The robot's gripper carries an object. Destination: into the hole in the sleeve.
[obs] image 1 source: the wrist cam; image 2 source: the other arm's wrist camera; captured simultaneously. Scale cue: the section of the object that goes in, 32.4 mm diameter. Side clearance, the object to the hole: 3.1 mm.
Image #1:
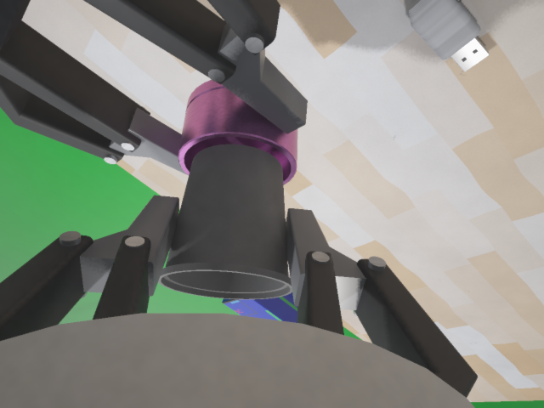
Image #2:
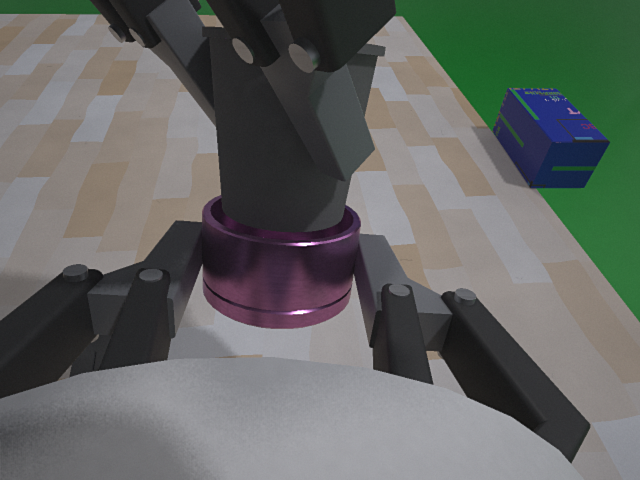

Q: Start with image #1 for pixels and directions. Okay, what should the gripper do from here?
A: It's lined up and straight, so slide it straight in.
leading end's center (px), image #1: (237, 169)
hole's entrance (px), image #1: (237, 167)
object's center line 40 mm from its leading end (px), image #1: (227, 279)
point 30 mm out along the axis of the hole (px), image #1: (230, 247)
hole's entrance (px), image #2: (283, 211)
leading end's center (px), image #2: (283, 209)
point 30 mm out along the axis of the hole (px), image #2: (291, 96)
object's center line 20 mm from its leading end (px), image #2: (288, 134)
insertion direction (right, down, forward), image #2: [-0.10, 0.91, 0.39]
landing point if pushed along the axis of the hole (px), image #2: (283, 211)
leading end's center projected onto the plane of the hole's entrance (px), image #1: (237, 167)
